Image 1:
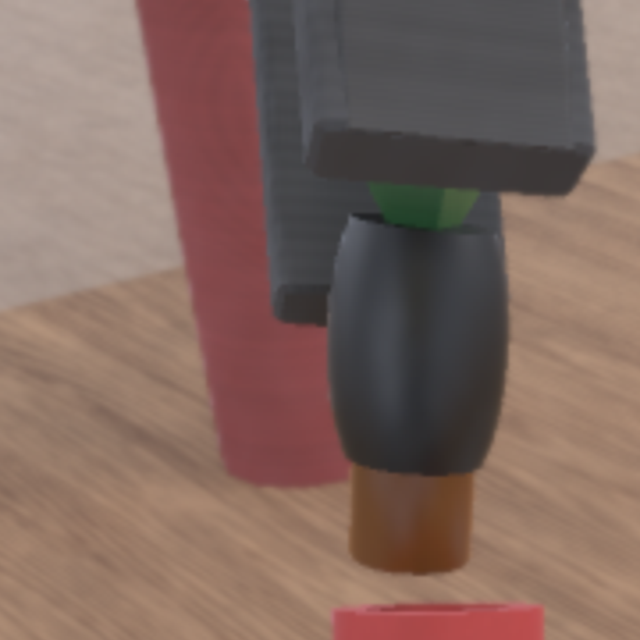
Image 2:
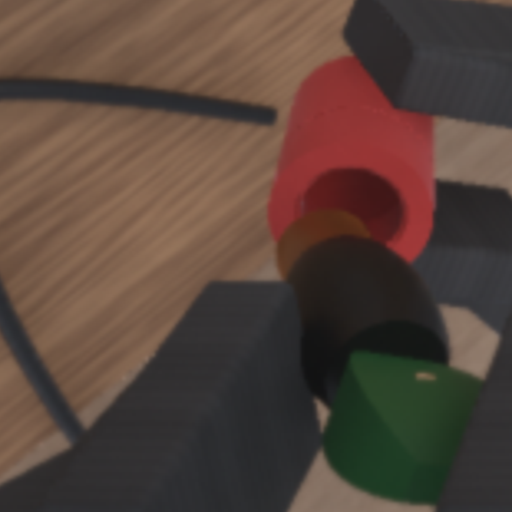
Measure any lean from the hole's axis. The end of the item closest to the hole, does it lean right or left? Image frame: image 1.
It leans left.

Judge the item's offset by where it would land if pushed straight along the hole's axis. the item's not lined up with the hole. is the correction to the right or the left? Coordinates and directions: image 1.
to the right

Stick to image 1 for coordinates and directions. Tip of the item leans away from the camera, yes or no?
Yes

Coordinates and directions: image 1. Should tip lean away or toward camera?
toward

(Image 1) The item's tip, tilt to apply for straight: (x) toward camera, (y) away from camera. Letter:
x

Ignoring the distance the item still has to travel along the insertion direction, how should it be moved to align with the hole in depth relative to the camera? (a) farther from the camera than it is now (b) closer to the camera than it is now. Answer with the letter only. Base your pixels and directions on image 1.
b
